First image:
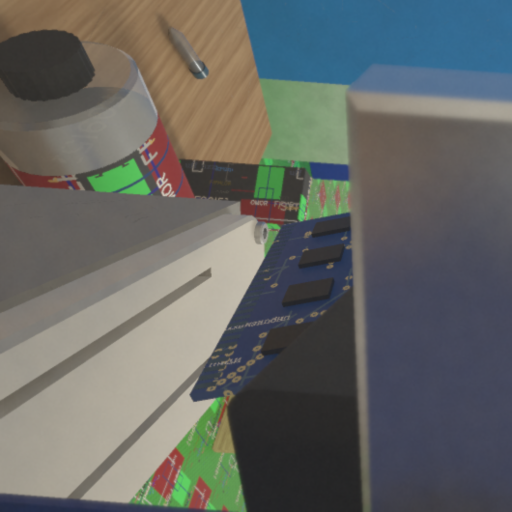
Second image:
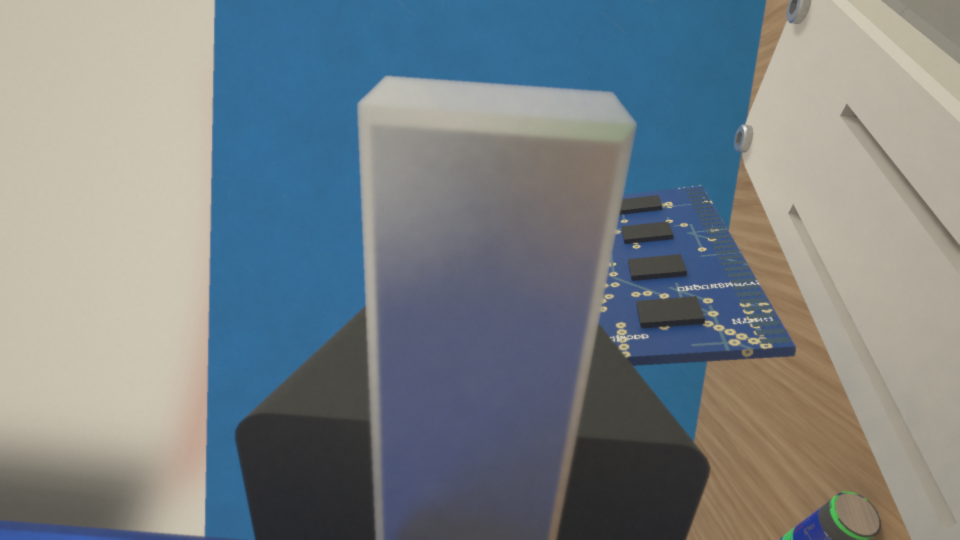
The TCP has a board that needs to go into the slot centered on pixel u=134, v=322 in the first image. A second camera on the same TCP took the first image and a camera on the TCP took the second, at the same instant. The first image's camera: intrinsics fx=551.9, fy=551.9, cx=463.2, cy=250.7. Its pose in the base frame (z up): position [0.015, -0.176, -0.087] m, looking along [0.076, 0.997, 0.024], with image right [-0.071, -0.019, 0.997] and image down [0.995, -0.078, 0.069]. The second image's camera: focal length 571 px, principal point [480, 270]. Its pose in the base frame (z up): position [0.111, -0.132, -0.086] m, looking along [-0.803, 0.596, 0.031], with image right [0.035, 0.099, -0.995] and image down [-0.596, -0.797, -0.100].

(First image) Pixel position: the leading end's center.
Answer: [247, 293]
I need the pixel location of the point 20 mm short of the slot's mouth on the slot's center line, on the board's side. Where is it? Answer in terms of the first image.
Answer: [252, 329]
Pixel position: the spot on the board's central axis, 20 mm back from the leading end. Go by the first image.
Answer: [344, 275]
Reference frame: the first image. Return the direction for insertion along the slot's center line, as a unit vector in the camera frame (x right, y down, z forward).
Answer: [-1.00, -0.07, -0.02]
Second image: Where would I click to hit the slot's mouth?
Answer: [850, 327]
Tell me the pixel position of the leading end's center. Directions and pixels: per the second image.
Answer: [737, 249]
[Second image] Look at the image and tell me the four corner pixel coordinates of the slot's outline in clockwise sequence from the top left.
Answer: [793, 204], [955, 520], [943, 528], [788, 214]
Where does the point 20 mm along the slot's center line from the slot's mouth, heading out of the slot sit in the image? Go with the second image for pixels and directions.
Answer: [718, 314]
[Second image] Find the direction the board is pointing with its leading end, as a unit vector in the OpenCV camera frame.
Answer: [0.97, -0.09, -0.20]
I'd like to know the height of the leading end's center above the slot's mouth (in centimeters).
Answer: 1.30 cm
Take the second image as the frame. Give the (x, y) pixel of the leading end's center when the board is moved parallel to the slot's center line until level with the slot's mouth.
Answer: [812, 256]
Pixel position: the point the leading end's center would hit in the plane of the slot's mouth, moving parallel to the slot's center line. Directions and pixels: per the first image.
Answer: [182, 288]
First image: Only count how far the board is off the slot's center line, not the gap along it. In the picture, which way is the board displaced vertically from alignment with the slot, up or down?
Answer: Up
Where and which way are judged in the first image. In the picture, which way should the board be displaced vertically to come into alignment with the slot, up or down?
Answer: Down
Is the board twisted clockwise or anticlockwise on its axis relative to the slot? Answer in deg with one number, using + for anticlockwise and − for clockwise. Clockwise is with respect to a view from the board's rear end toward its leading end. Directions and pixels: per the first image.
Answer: 14.5
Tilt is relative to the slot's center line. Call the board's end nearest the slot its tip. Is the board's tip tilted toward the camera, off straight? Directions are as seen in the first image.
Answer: No.
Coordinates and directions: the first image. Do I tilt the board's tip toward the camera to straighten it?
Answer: Yes.
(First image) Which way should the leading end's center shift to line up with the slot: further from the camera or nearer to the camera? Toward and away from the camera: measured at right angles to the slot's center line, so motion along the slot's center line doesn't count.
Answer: nearer
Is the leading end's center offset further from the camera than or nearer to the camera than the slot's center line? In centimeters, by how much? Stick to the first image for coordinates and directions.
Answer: further, 1.55 cm
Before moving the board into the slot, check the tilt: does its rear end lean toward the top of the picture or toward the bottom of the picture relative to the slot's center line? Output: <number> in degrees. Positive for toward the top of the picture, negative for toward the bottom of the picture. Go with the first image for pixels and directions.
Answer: 13.7
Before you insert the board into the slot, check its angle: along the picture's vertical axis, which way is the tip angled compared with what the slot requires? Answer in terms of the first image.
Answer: Down
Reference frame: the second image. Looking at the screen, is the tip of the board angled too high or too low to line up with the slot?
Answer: Too high
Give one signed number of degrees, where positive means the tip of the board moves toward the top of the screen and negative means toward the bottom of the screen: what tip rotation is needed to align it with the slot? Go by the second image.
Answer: -11.3
